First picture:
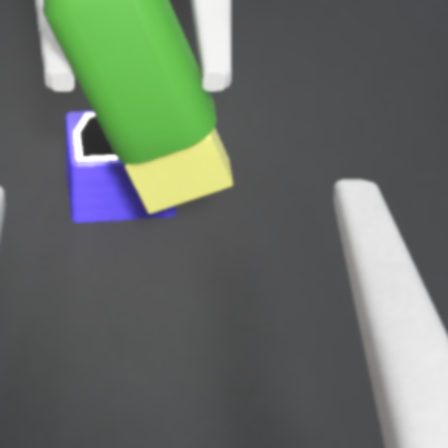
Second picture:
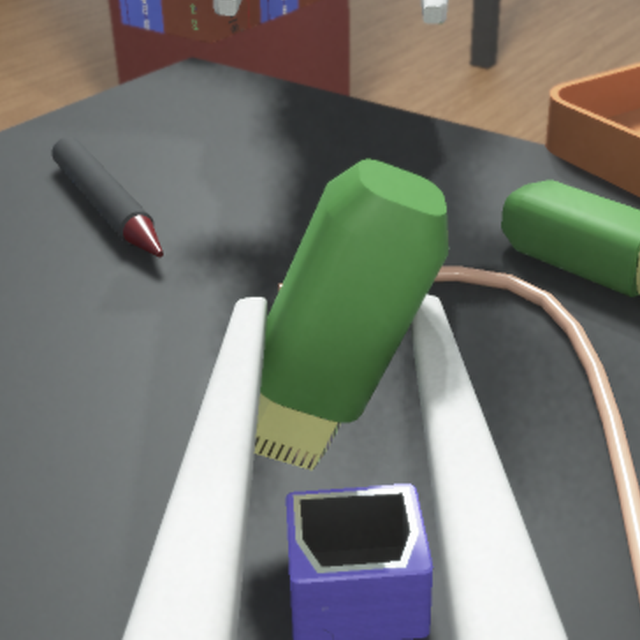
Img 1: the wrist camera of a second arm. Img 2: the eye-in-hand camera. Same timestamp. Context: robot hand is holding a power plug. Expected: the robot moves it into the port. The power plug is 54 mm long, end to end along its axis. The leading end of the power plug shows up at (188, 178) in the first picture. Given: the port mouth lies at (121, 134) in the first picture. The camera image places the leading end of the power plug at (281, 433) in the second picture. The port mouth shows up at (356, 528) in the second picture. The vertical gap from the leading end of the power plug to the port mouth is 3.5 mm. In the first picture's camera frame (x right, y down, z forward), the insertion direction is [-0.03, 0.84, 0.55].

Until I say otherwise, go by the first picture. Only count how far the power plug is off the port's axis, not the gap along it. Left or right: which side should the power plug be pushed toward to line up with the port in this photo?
left
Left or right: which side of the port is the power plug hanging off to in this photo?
right
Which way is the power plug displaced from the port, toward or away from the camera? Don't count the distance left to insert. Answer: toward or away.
toward
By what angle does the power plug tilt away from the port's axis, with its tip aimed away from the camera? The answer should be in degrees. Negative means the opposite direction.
0.9
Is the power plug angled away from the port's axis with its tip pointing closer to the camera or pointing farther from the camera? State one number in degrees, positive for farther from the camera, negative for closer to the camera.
0.9
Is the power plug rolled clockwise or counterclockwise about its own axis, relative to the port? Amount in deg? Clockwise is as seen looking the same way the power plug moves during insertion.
clockwise, 4.4 deg
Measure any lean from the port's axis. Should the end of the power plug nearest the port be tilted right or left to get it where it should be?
left
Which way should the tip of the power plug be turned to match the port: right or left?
Left
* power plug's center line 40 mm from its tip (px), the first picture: (112, 17)
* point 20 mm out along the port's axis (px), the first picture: (122, 55)
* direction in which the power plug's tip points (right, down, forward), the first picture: [0.36, 0.78, 0.52]
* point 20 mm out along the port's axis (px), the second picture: (355, 434)
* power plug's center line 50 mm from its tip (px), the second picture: (392, 207)
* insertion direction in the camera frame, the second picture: [0.02, 0.88, 0.47]
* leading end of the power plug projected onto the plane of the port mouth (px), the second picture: (281, 448)
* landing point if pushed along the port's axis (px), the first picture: (188, 191)
